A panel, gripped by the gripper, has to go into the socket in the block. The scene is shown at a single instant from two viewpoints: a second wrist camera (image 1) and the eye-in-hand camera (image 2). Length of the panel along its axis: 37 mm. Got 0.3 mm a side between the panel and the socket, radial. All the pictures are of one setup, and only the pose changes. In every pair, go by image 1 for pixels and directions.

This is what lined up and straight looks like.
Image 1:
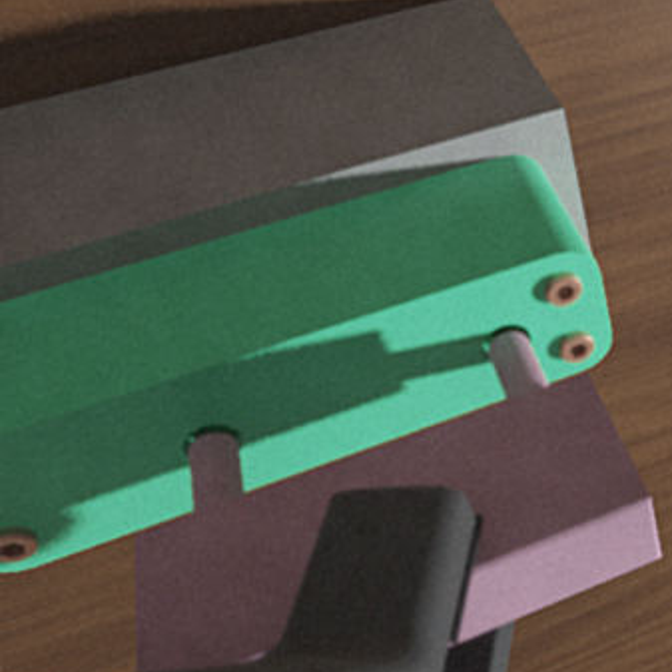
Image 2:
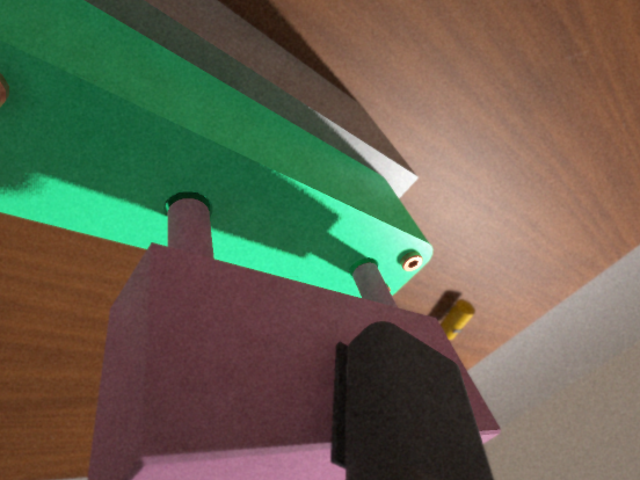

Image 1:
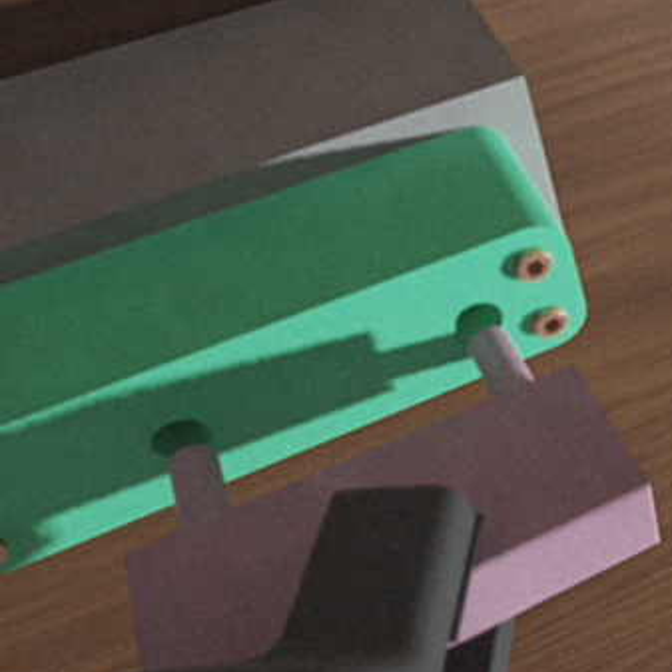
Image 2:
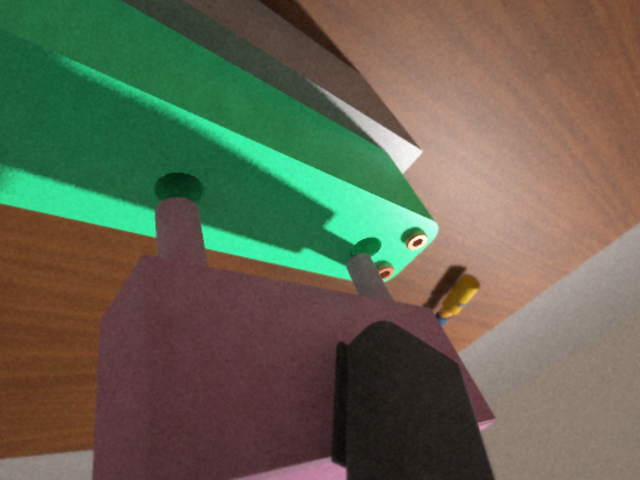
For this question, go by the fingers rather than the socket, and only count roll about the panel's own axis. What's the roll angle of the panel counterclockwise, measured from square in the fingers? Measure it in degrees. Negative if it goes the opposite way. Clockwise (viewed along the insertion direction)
0
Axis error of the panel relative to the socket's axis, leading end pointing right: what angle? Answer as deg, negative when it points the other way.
-2
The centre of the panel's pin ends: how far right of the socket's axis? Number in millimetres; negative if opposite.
0.6
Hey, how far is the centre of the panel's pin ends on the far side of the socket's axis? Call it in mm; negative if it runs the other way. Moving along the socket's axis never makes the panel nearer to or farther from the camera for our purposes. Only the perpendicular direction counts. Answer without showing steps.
2.6
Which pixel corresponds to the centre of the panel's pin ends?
(346, 396)
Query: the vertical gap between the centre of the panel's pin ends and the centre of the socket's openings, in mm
1.0

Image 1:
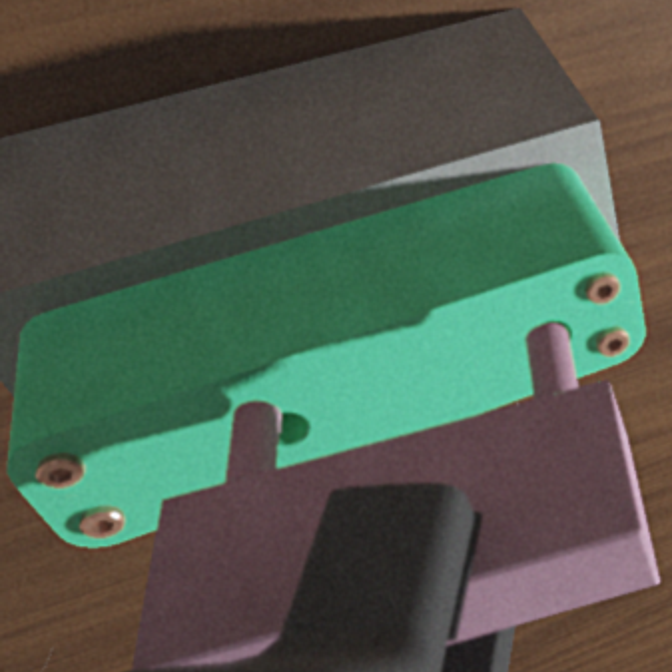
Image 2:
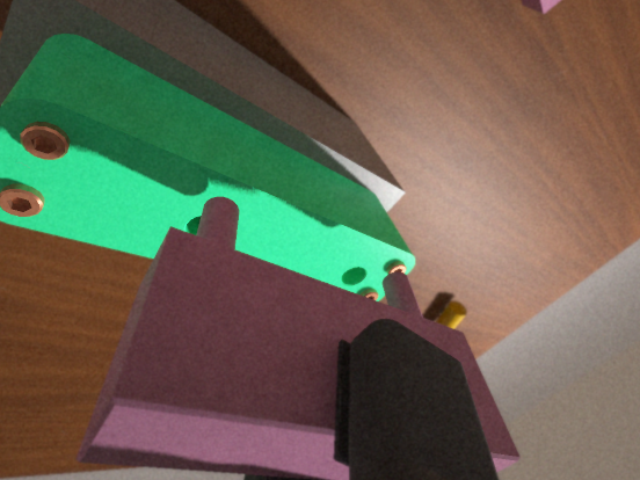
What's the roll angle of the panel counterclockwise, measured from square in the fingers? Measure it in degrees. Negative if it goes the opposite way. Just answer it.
4
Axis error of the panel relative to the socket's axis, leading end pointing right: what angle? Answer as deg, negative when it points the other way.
11
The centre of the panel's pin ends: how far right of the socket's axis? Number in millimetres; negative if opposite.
-1.8
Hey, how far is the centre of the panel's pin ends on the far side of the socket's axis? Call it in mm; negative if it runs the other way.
-9.0
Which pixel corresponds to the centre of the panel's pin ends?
(403, 372)
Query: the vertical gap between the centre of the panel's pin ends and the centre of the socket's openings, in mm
6.7

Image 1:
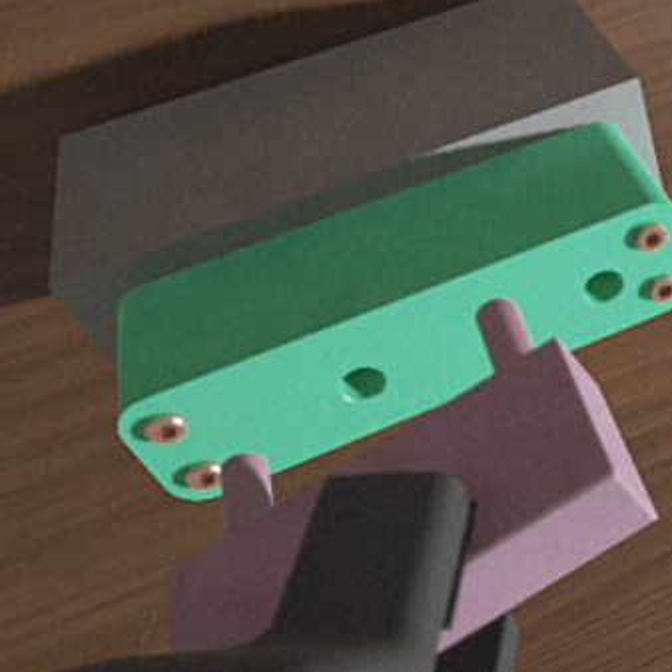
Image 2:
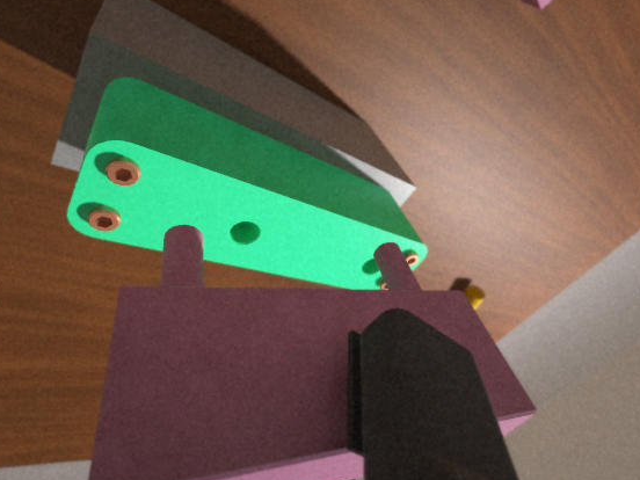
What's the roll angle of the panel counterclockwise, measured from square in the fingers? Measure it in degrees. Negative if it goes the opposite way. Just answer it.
19
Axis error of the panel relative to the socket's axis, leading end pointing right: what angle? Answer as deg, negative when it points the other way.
1
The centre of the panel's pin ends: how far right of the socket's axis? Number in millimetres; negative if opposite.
-17.2
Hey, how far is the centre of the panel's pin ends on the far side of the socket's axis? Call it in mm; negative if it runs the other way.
-9.9
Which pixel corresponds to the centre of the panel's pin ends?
(369, 387)
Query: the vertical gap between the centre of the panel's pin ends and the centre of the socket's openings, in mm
13.9

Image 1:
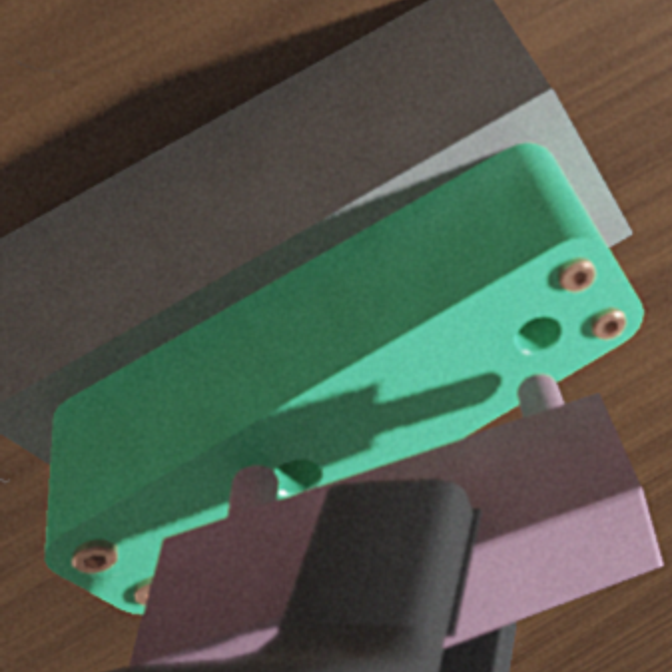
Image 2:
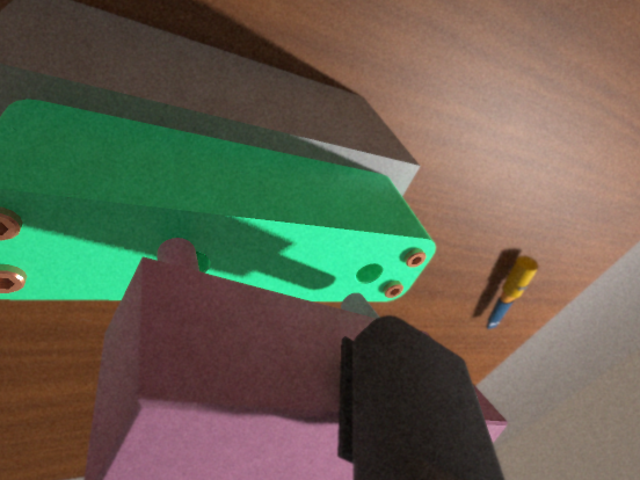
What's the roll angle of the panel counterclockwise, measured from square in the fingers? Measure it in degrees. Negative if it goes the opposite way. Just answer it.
2
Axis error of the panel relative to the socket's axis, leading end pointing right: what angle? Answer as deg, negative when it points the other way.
5
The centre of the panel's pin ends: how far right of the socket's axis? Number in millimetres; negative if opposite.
-3.4
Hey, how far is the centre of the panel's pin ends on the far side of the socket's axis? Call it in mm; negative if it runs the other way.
1.1
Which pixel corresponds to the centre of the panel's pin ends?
(400, 434)
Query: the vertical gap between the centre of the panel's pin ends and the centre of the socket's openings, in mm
3.1

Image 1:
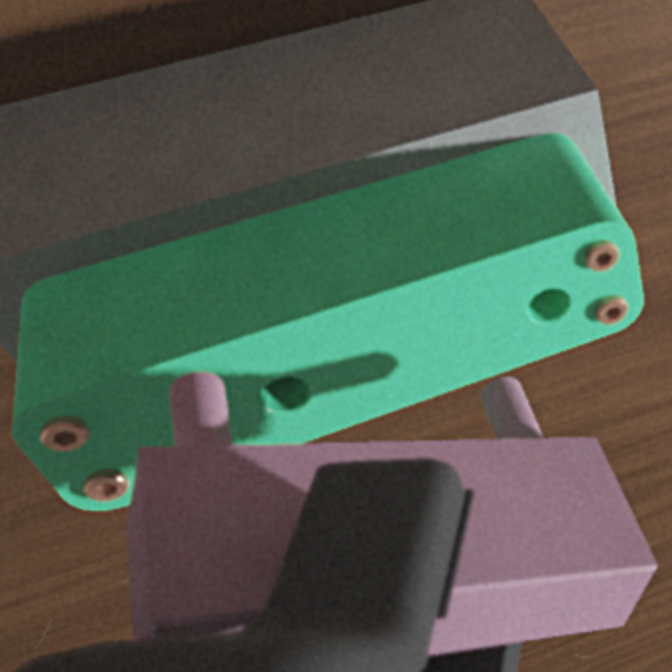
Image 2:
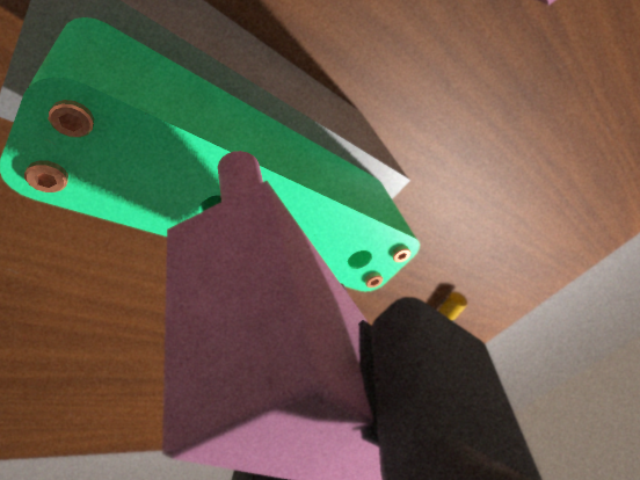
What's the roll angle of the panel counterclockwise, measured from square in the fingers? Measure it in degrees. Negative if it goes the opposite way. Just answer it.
-29
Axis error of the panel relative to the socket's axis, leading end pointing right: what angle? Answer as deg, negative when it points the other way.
0
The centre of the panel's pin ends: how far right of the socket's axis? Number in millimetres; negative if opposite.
-9.0
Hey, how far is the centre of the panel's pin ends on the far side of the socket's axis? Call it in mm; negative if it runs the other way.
-6.1
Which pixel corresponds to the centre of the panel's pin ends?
(360, 387)
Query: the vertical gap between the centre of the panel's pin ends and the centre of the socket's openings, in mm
10.5
